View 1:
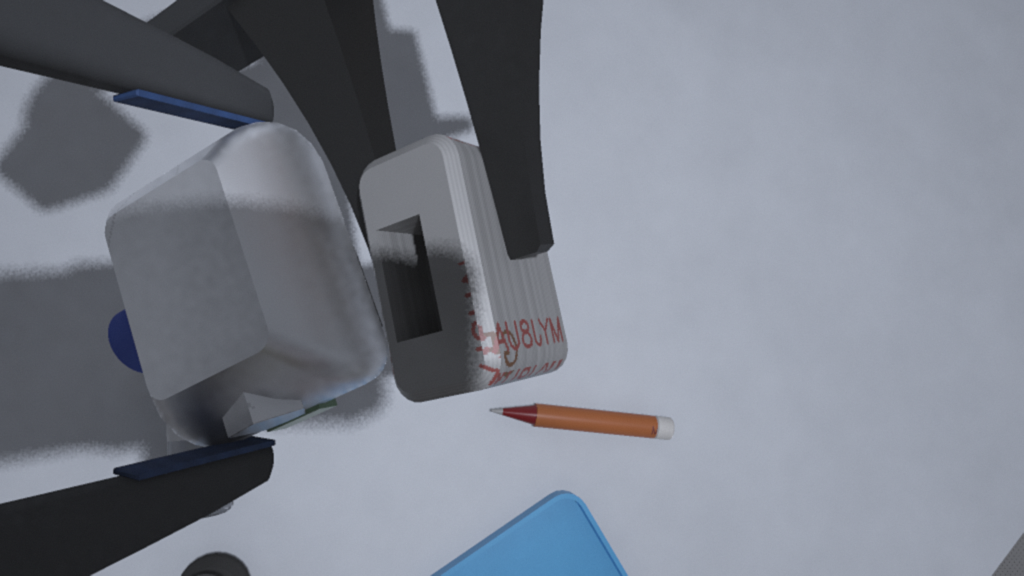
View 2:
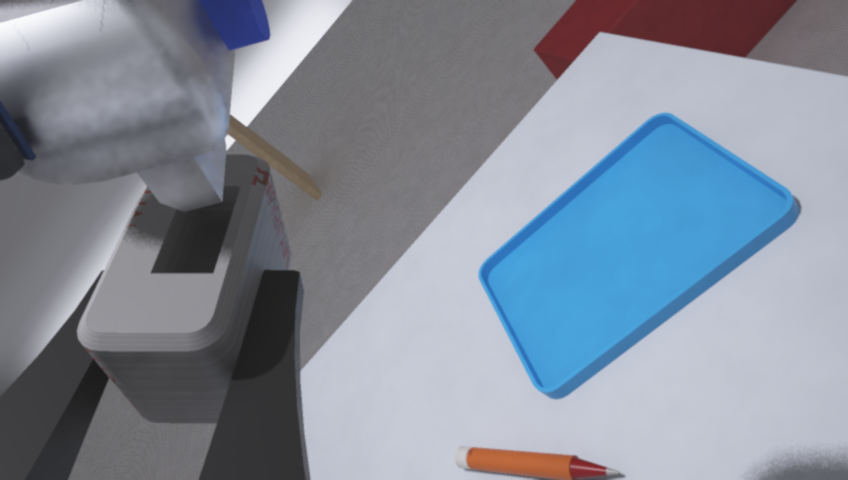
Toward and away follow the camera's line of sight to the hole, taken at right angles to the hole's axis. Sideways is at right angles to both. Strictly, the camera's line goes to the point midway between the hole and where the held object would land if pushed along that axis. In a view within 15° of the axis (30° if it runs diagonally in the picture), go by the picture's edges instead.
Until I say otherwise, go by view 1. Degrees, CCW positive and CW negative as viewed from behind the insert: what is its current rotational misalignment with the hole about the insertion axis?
11°

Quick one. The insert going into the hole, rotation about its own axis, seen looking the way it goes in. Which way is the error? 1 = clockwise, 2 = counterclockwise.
2

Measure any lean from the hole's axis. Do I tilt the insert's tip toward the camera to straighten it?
Yes.

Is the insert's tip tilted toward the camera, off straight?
No.

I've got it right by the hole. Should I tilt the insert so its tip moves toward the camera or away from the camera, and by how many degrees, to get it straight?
Tip toward the camera, 10°

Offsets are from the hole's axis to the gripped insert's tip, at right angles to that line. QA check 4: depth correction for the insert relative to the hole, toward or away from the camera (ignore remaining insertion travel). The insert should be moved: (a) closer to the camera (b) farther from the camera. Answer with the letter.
a

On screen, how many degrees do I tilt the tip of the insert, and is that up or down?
3°, up

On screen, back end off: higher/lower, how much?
Higher, 3°

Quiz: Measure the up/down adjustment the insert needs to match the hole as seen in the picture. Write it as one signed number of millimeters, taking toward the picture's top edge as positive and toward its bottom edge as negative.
+2.4 mm

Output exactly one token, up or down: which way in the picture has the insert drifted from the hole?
down

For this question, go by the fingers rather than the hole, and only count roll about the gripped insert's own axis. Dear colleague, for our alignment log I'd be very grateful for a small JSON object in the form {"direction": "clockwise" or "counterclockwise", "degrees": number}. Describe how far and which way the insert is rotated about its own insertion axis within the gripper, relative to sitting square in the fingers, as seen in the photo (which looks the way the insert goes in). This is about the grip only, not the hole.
{"direction": "counterclockwise", "degrees": 24}
